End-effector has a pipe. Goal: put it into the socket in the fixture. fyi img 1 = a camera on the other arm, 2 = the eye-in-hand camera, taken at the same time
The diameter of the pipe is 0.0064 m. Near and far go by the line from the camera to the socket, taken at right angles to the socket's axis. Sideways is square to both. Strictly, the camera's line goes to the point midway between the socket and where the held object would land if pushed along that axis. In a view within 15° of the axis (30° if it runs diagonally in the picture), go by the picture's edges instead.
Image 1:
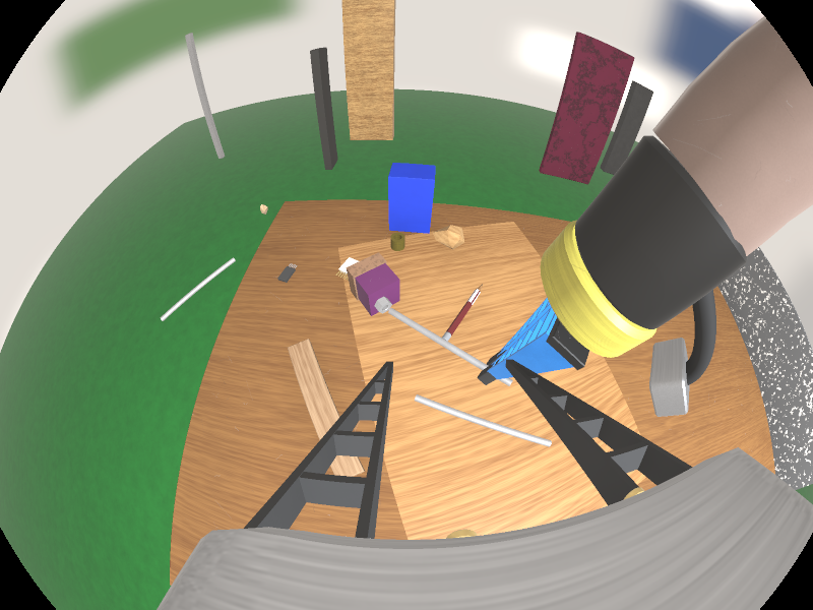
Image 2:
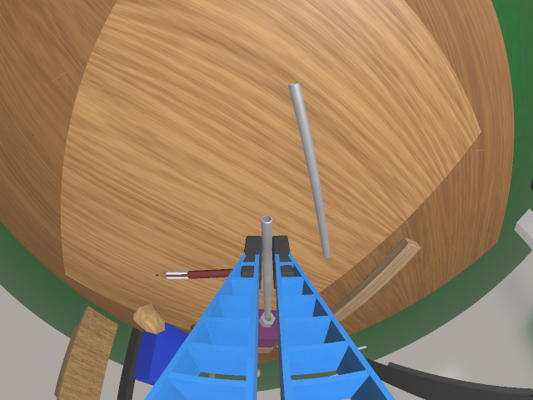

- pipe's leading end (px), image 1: (390, 310)
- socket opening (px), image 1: (385, 308)
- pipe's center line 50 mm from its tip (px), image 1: (430, 335)
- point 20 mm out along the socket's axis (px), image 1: (396, 321)
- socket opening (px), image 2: (268, 317)
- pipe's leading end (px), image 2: (267, 315)
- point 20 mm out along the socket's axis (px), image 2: (274, 309)
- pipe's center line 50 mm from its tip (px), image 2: (267, 293)
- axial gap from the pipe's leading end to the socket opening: 5.7 mm
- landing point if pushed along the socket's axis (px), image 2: (266, 317)
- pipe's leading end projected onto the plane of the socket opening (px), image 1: (387, 306)

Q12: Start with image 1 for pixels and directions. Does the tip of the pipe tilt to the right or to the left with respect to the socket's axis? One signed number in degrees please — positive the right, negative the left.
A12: -18

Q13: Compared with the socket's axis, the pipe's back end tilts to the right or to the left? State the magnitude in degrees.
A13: right, 18°
